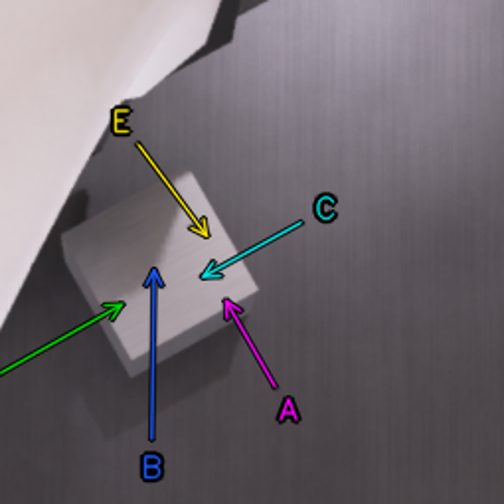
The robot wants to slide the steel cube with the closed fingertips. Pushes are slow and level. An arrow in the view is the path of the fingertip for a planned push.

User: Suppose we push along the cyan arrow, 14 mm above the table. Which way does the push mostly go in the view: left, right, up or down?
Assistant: left

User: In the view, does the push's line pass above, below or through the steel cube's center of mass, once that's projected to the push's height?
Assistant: Below it

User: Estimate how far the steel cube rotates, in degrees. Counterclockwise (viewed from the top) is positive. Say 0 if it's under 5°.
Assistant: -7
